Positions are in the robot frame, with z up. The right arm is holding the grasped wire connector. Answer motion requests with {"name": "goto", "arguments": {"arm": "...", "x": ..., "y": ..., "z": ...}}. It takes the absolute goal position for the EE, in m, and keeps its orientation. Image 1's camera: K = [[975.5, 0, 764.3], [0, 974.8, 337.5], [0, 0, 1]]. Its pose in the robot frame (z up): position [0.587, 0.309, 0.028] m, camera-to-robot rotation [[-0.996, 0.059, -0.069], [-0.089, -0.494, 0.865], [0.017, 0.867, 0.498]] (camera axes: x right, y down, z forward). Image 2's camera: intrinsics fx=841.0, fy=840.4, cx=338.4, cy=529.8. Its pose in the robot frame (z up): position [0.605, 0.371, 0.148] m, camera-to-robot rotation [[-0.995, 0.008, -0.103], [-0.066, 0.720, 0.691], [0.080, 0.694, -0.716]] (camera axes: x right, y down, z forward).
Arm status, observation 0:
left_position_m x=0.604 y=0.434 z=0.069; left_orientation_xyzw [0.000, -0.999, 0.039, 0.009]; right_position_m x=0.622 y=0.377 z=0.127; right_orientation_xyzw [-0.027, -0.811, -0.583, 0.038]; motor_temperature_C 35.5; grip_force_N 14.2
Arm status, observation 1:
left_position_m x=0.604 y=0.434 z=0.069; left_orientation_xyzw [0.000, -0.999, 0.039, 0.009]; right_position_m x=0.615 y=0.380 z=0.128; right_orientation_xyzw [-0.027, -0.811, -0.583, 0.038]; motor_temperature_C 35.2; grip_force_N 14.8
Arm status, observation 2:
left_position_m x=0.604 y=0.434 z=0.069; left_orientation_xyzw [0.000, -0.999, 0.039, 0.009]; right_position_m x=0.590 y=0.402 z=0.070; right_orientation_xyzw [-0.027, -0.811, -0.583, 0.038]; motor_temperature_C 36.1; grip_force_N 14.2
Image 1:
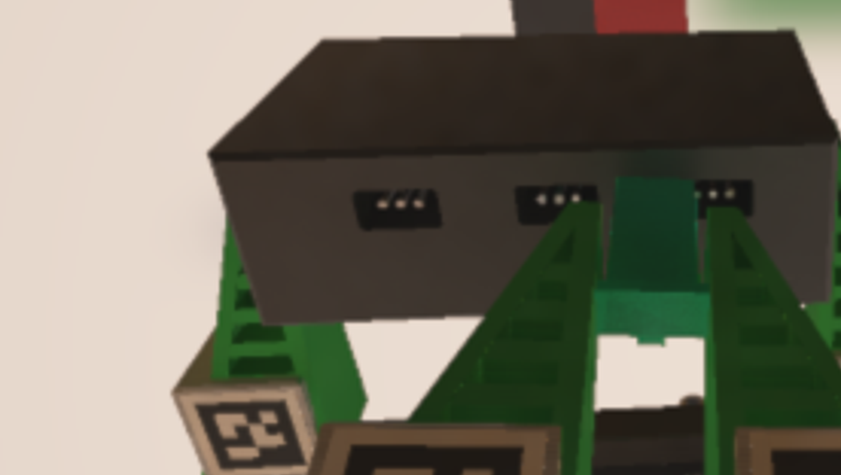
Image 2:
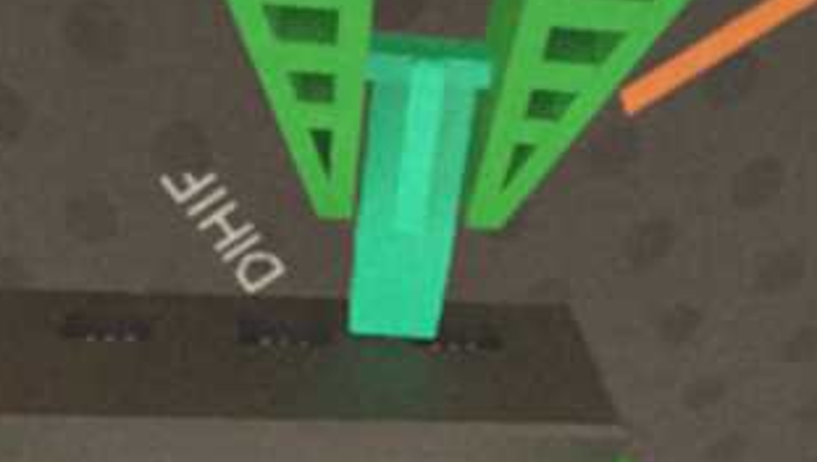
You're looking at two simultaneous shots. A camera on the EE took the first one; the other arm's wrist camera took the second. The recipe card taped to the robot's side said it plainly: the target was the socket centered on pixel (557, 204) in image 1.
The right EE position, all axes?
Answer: x=0.590 y=0.402 z=0.070

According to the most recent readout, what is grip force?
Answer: 14.2 N

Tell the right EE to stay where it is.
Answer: {"name": "goto", "arguments": {"arm": "right", "x": 0.590, "y": 0.402, "z": 0.070}}

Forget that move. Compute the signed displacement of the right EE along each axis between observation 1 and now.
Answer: x=-0.025 y=0.022 z=-0.058
